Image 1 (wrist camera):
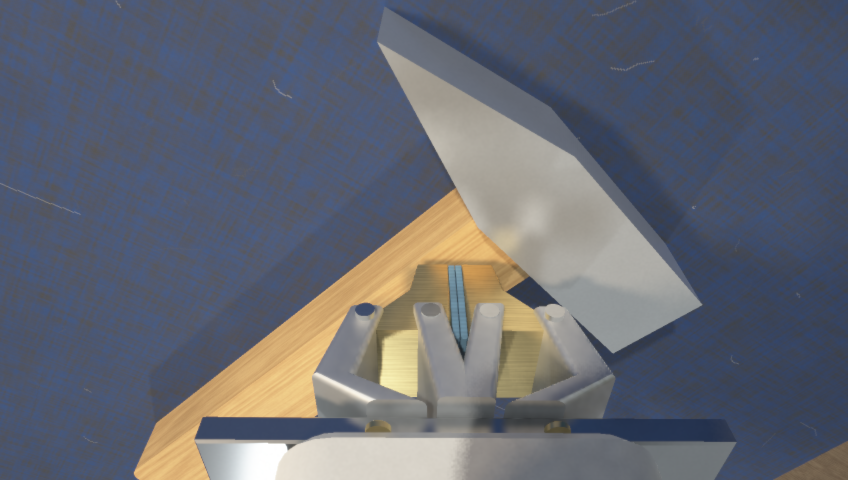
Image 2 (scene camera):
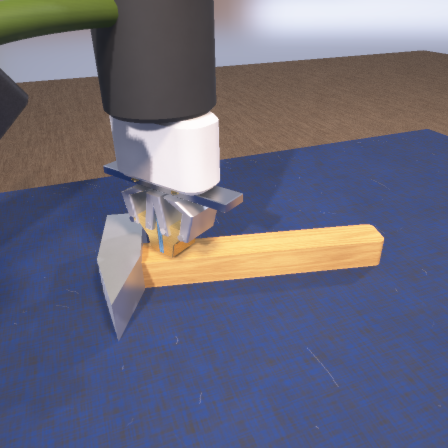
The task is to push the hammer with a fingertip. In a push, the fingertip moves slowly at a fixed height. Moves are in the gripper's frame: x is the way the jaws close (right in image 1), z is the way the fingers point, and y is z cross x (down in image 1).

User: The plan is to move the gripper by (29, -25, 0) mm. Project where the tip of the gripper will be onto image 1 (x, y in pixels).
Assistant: (574, 223)

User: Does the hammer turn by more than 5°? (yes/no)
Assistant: no

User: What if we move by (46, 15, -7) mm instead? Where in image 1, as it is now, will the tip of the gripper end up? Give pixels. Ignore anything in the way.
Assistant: (613, 356)

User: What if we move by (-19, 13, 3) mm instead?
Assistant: (386, 324)

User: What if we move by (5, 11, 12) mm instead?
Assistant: (465, 299)

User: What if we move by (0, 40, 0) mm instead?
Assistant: (447, 391)

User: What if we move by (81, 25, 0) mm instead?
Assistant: (716, 361)
